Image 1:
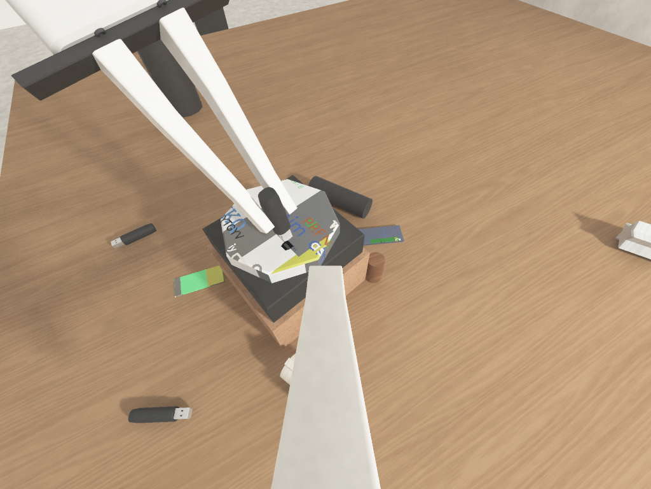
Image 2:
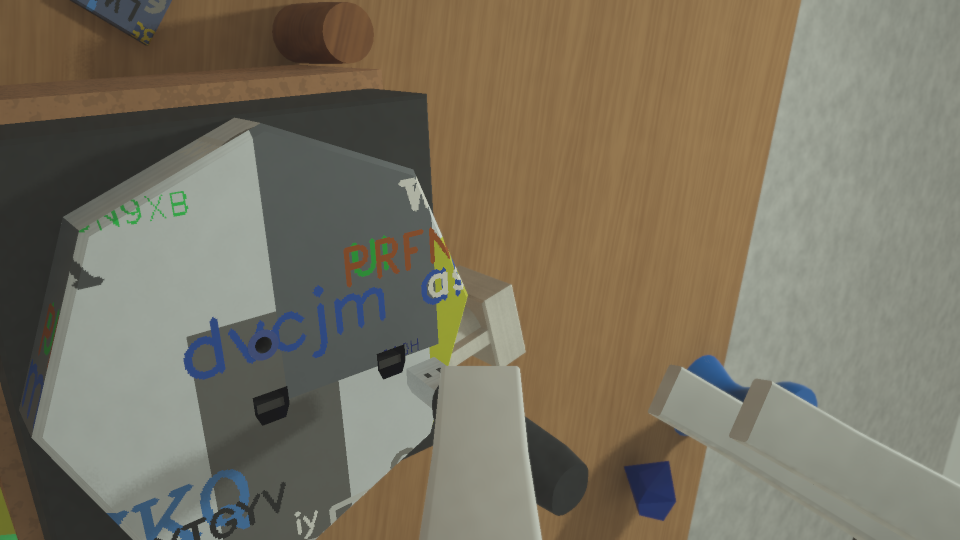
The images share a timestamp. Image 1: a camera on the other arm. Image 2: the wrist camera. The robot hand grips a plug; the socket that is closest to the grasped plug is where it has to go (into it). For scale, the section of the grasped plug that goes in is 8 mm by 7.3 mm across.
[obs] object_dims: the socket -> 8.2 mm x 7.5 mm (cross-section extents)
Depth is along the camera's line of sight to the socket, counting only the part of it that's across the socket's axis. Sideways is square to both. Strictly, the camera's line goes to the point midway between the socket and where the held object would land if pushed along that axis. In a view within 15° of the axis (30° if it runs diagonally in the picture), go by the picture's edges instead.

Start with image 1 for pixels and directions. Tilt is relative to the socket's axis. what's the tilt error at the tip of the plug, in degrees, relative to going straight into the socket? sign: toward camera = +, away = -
-2°
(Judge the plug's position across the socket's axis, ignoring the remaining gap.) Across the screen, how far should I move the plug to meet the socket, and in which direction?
1.0 mm to the left
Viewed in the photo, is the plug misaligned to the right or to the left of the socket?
Right
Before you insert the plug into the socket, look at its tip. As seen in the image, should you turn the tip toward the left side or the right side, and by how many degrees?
The left side, 6 degrees
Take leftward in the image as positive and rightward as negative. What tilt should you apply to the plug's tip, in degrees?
6°
